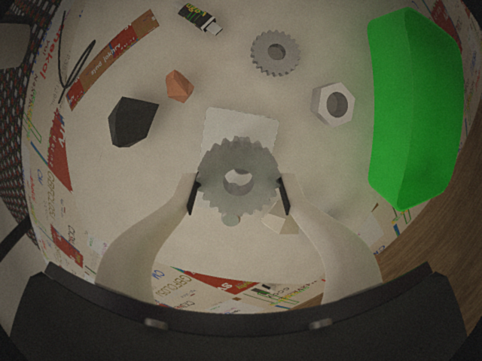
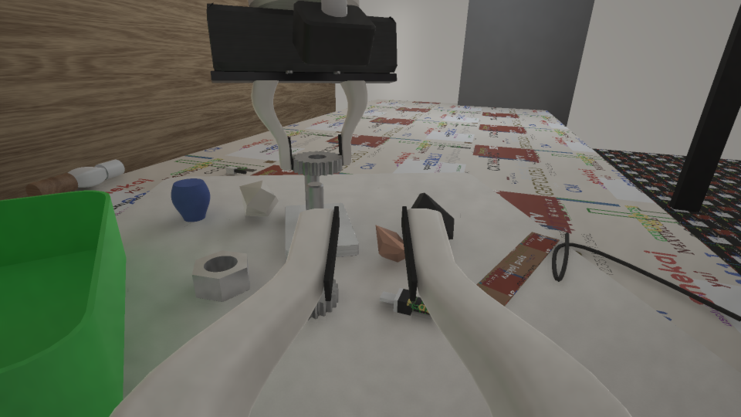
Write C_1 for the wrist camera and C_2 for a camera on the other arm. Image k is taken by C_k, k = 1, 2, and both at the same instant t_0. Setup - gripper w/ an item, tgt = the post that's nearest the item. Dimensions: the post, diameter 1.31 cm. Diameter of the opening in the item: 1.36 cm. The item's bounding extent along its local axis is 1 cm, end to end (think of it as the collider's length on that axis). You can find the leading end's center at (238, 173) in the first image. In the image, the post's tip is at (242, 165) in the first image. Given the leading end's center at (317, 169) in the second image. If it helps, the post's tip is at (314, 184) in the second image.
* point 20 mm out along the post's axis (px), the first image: (243, 182)
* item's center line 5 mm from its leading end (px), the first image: (238, 178)
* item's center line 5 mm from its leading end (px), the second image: (317, 162)
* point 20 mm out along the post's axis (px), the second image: (314, 158)
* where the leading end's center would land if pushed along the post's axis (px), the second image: (318, 183)
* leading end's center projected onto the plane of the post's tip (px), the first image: (238, 164)
